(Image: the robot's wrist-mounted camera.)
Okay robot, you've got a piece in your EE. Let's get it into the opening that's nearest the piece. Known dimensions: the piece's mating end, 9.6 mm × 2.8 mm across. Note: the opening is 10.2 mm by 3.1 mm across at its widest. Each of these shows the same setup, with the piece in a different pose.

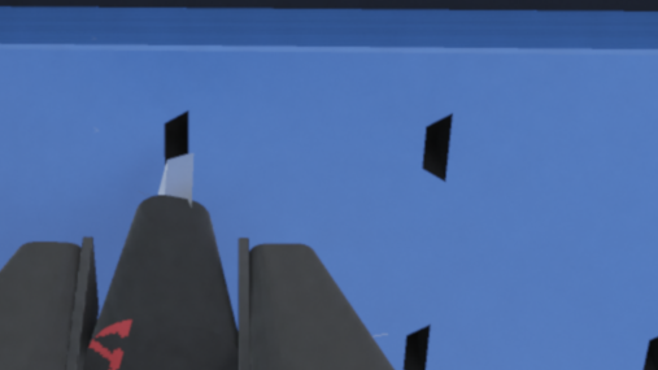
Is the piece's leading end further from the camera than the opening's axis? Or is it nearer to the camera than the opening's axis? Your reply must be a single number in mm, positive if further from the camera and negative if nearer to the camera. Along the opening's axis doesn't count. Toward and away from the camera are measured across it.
-1.8
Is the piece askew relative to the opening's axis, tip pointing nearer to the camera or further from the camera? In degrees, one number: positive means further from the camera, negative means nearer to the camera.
-4
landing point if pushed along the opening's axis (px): (176, 132)

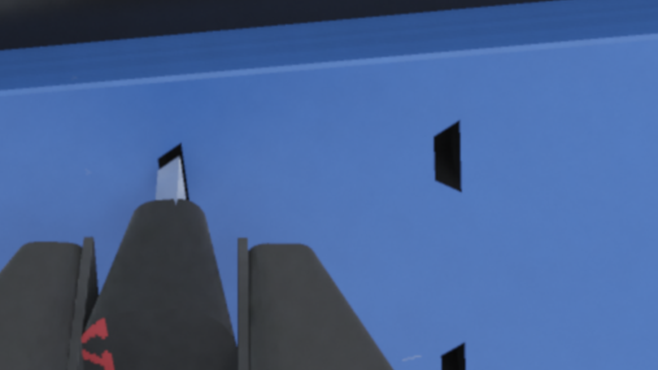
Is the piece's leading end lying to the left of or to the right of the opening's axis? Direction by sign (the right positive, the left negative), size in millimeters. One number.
0.0
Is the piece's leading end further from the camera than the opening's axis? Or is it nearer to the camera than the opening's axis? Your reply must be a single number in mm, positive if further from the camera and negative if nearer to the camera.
0.0
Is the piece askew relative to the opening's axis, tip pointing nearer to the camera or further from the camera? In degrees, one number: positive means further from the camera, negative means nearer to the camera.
0
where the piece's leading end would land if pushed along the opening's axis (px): (173, 179)
